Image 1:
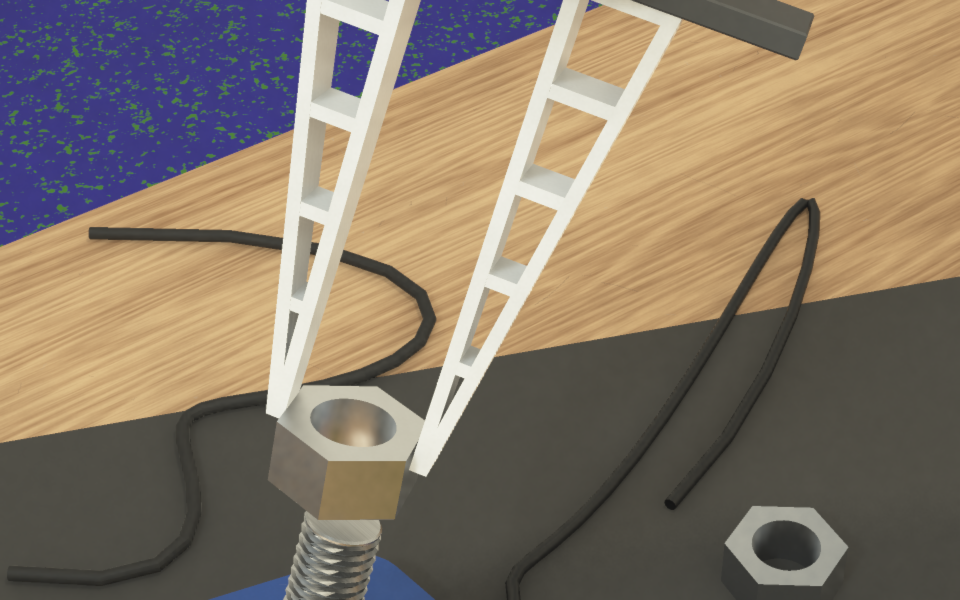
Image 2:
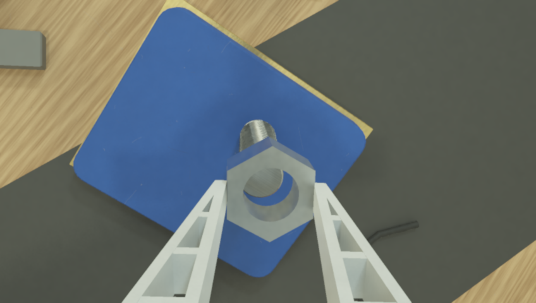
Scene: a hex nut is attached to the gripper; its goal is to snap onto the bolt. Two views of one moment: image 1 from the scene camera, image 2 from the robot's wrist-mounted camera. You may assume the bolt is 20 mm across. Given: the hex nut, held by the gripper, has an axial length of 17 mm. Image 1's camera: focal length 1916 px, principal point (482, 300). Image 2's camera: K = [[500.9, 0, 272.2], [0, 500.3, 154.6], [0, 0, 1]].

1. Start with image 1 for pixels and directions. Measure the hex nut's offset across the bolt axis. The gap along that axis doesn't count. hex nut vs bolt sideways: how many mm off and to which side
3 mm, left
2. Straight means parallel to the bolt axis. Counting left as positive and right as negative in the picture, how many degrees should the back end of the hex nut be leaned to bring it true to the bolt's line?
-3°
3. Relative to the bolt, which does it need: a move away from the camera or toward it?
away
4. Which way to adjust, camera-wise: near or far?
Far.
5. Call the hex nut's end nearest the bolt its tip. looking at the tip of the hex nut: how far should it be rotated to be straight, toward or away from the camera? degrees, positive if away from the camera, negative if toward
-3°
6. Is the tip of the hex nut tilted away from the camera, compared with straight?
Yes
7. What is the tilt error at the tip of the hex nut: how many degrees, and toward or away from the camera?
3° away from the camera
